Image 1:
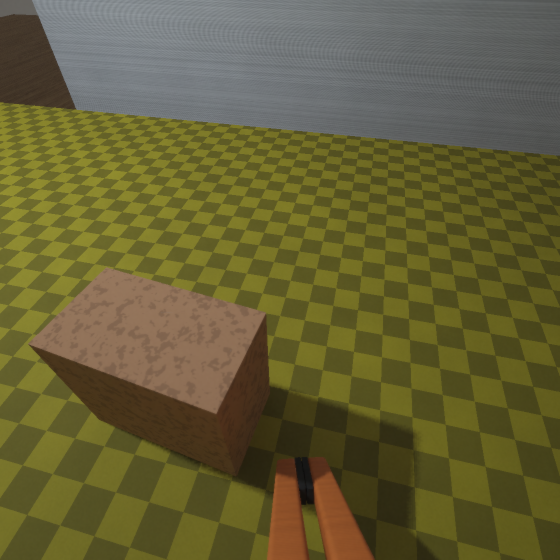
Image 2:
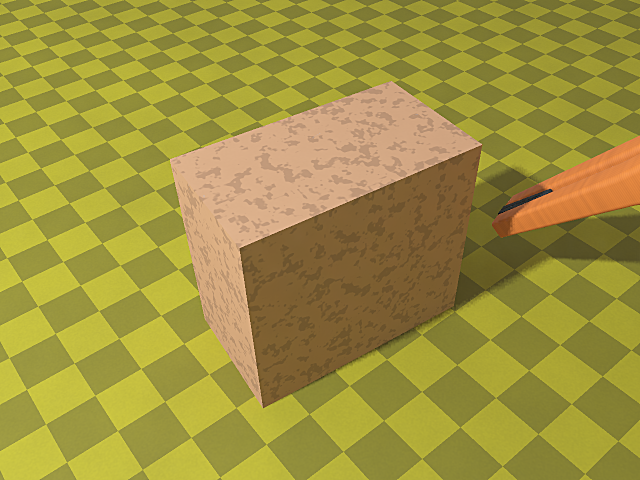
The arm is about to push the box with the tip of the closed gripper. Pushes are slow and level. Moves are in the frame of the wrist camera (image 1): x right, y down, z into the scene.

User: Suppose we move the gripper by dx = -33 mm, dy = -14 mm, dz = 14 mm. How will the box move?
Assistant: It slides along with almost no turn.
